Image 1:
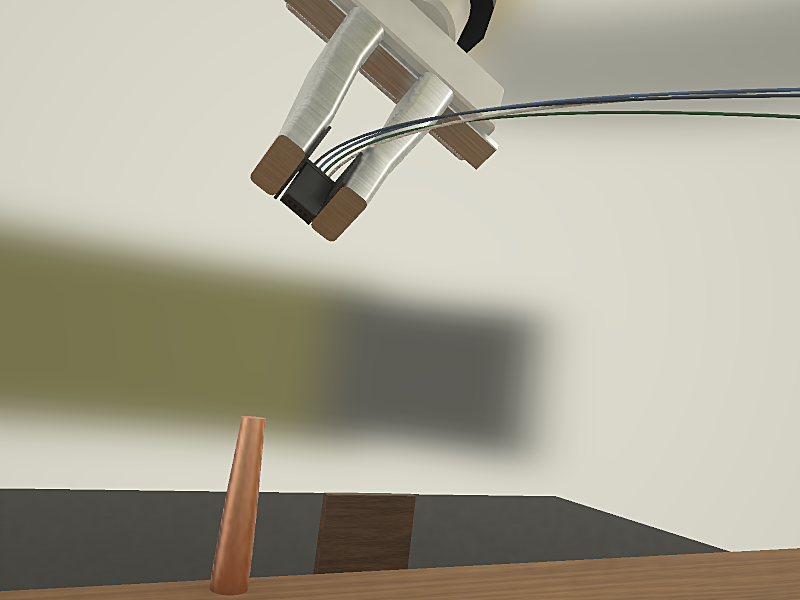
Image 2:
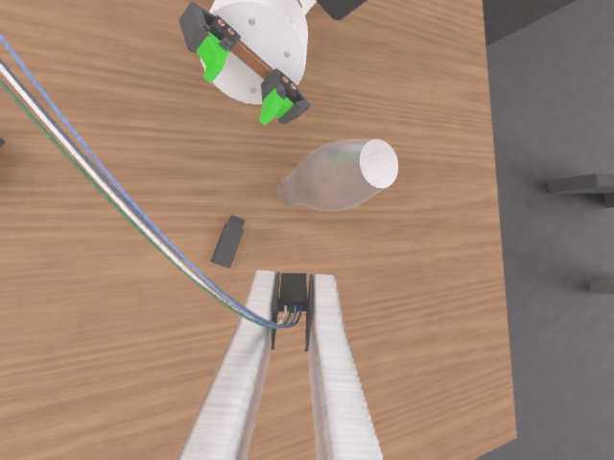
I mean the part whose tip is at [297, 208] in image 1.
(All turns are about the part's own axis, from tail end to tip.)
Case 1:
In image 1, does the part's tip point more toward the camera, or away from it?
Toward
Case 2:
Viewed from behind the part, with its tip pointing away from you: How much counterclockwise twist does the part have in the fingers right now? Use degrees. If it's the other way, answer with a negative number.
4
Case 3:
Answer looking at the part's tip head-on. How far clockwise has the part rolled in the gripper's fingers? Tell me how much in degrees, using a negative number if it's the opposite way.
4
